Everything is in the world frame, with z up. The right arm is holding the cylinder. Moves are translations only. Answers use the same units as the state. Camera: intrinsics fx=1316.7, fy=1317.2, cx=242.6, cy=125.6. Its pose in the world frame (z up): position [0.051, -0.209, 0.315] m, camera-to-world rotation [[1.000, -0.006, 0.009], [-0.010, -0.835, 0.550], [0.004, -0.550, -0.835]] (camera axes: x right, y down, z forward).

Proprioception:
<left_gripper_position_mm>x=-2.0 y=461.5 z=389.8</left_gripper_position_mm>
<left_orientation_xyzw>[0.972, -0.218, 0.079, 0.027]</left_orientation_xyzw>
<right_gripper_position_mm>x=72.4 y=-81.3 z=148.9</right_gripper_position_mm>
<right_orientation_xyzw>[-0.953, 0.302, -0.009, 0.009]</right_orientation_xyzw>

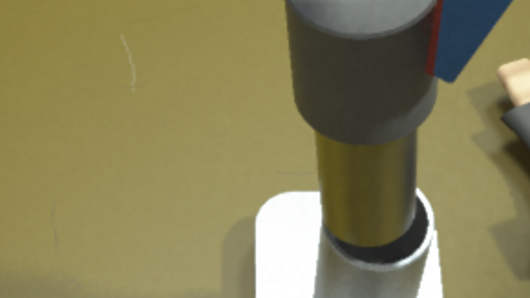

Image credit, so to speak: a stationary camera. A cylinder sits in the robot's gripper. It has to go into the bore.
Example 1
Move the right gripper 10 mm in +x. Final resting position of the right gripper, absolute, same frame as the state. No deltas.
x=82.4 y=-81.3 z=148.9
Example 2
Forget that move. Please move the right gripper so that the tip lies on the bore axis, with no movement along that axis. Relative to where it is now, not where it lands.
x=2.3 y=0.2 z=0.0
